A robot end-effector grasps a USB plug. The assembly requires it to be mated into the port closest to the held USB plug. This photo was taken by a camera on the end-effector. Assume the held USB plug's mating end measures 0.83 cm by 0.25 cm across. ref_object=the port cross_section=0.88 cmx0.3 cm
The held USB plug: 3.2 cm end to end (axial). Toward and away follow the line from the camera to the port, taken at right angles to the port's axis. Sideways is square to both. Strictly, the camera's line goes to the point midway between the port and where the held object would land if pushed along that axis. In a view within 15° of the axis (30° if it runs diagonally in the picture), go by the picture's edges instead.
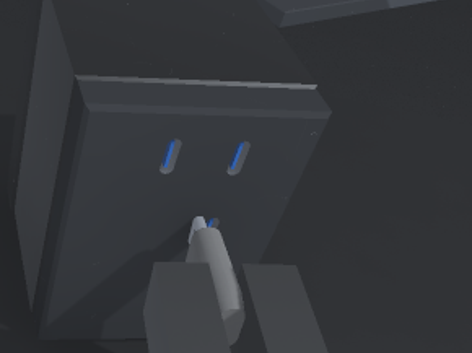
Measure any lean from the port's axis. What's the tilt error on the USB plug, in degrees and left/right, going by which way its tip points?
3° right

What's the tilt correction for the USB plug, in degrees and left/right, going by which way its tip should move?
3° left

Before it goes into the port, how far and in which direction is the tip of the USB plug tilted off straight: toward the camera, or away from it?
4° away from the camera

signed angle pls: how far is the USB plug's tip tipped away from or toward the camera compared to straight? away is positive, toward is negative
+4°

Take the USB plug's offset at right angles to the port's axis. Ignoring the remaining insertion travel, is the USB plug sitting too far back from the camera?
No.

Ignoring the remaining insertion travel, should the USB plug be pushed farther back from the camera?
Yes.

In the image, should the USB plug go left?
No
